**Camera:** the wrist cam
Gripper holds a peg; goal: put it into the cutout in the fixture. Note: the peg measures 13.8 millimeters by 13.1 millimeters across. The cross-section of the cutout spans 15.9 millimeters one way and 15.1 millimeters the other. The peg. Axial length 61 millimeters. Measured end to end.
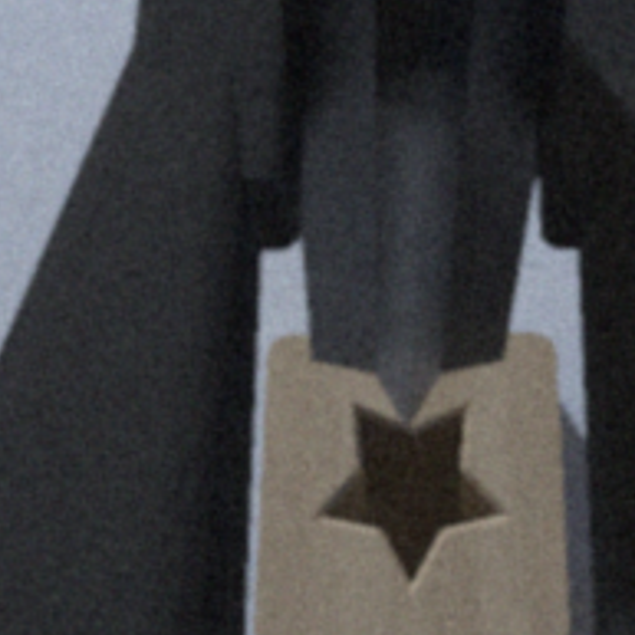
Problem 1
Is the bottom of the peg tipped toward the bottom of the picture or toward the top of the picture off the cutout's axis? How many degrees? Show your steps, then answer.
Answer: Bottom at (407, 333)
30 mm back along its center line: (416, 141)
If it were straight, that would be at (404, 155)
The difference has a component of 14.0 px toward the top of the picture
At about 15.78 px/mm, that's 14.0 / 15.78 = 0.9 mm
Its upper end leans asin(0.9 / 30) = 2° that way, so its bottom points toward the bottom of the picture
Answer: down, 2 deg
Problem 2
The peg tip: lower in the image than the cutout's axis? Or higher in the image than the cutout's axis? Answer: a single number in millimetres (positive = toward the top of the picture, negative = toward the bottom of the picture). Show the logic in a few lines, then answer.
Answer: Bottom at (407, 333), cutout at (411, 485)
Gap along the axis ≈ 34.9 mm
Pushed straight in, it lands at (410, 466)
Its miss has a component of 18.9 px toward the top of the picture
Scale that way ≈ 11.38 px/mm
Offset = 18.9 / 11.38 = 1.7 mm
Answer: 1.7
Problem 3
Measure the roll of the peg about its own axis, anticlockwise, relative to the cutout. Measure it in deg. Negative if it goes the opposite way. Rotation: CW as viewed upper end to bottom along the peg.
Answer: 0
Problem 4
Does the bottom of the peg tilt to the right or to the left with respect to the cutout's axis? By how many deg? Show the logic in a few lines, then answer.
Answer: Bottom at (407, 333)
30 mm back along its center line: (416, 141)
If it were straight, that would be at (404, 155)
The difference has a component of 11.6 px to the right
At about 17.31 px/mm, that's 11.6 / 17.31 = 0.7 mm
Its upper end leans asin(0.7 / 30) = 1° that way, so its bottom points to the left
Answer: left, 1 deg
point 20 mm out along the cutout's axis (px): (410, 417)
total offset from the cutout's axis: 1.7 mm
